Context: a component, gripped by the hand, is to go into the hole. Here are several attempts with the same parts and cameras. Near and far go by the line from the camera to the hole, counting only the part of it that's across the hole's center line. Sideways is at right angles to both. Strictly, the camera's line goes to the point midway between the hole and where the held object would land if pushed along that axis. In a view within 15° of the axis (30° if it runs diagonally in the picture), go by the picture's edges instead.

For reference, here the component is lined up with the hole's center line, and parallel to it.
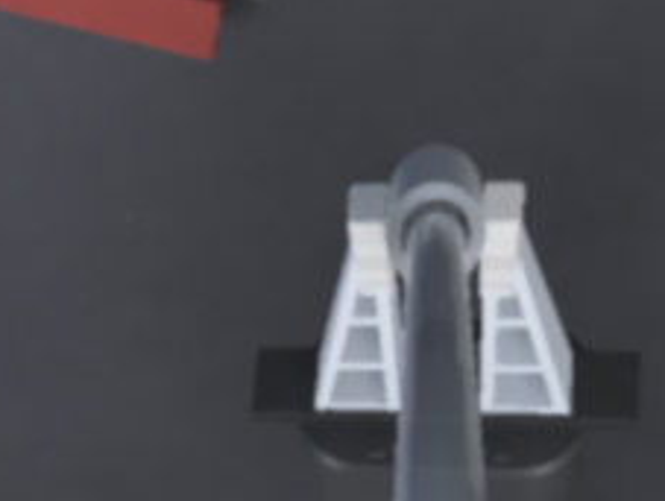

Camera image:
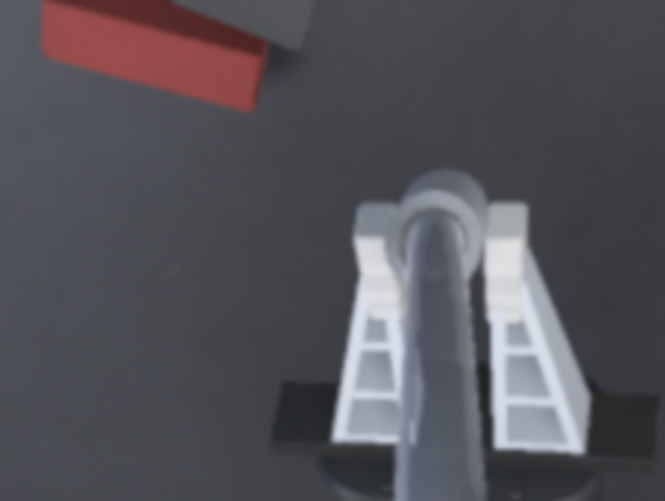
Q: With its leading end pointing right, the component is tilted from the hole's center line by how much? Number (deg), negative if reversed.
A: -5
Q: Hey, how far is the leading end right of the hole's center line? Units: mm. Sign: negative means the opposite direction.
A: 1.0
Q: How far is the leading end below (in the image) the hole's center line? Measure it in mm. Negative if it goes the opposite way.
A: -1.7
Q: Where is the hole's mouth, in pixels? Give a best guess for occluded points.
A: [432, 243]
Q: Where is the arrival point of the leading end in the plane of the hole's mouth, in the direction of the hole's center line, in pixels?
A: [438, 235]

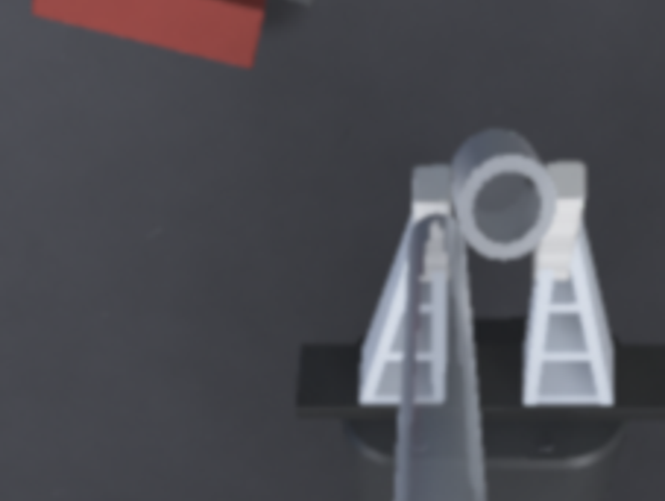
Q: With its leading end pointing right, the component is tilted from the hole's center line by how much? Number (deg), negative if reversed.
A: 2
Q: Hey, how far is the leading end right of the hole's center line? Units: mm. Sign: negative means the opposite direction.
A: -14.4
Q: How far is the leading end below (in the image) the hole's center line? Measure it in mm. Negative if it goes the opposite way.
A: 3.8
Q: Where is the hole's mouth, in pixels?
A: [507, 208]
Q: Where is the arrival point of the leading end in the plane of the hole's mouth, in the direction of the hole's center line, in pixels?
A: [433, 227]

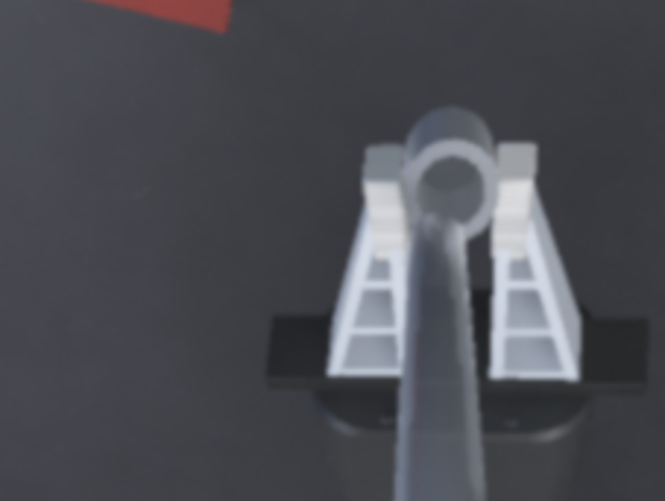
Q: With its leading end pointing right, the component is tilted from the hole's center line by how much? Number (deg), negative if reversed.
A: 0
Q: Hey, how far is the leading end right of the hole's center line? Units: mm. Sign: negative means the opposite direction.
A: -2.7
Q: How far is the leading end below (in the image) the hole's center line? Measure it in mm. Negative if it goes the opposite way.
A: 5.4
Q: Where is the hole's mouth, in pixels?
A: [450, 192]
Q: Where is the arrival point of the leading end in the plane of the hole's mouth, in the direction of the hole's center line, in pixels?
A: [435, 220]

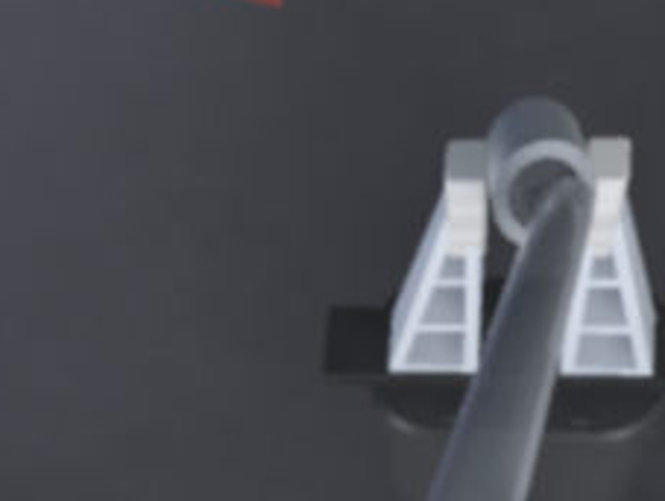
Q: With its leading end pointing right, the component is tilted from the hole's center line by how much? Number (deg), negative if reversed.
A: 10
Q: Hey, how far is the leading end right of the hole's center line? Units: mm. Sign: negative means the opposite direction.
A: 3.2
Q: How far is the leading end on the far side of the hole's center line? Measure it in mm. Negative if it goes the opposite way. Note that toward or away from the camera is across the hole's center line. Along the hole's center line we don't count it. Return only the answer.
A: 2.1
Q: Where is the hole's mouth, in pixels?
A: [544, 195]
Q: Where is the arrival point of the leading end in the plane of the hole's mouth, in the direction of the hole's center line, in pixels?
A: [564, 200]

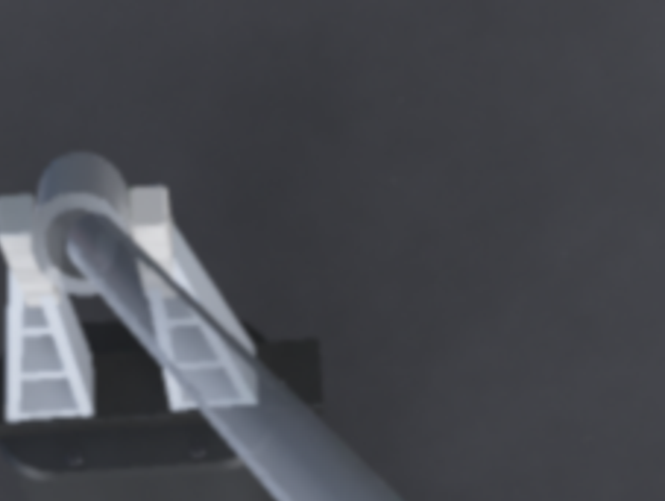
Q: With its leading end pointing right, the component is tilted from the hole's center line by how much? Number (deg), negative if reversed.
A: -16
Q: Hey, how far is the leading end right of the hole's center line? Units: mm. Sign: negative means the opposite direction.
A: 2.8
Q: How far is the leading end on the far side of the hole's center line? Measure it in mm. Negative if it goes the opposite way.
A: -4.8
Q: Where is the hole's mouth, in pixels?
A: [80, 244]
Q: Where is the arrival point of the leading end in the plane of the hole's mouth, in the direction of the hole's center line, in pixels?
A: [96, 221]

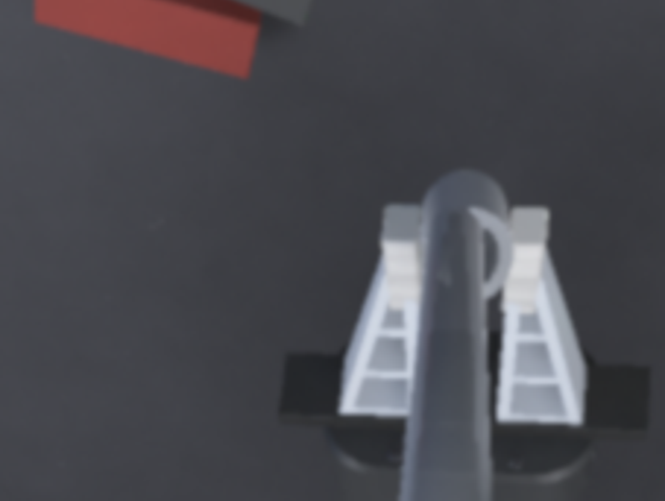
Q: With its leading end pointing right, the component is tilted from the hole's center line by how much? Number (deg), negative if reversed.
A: 1
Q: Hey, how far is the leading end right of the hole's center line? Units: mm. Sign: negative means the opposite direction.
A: -2.2
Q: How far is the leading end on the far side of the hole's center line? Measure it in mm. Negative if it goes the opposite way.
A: -9.9
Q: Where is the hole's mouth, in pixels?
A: [466, 257]
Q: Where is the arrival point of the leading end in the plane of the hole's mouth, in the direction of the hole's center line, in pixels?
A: [452, 209]

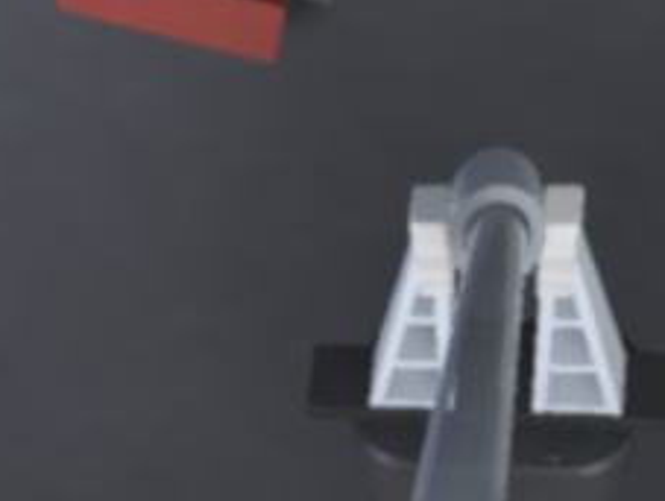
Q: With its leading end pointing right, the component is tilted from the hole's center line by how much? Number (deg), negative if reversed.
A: 3
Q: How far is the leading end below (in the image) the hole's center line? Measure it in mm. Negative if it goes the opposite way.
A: -2.2
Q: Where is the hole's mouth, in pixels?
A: [496, 237]
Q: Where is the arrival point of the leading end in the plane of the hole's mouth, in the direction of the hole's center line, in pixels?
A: [497, 225]
